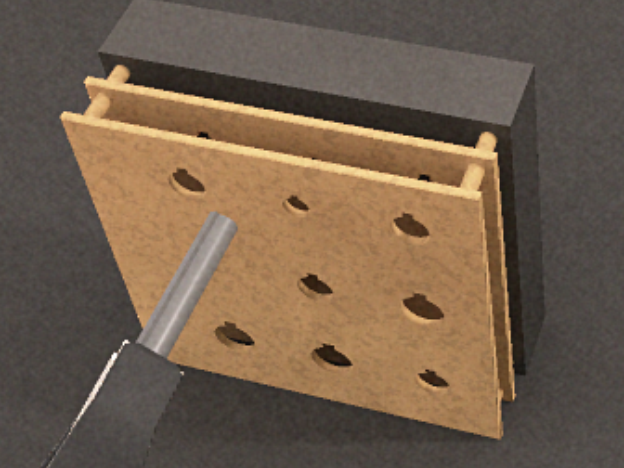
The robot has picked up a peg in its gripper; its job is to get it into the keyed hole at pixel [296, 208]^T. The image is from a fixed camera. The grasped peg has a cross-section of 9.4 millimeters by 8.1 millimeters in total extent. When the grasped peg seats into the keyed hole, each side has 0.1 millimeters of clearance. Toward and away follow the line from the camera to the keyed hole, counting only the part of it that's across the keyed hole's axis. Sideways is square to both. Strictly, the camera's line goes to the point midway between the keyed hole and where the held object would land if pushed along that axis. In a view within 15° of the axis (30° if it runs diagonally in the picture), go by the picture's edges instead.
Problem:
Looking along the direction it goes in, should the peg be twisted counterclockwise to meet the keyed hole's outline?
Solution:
No.

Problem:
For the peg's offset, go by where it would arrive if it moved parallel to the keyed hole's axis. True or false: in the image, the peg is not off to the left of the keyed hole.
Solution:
False

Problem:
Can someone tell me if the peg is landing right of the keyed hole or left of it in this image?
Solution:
It's landing left of it.

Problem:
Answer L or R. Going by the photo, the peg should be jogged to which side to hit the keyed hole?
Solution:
R

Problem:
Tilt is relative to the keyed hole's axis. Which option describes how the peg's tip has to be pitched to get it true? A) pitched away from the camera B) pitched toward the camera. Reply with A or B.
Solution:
A

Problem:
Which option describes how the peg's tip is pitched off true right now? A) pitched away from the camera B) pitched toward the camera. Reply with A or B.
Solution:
B

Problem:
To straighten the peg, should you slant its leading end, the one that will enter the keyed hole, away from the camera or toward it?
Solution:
away
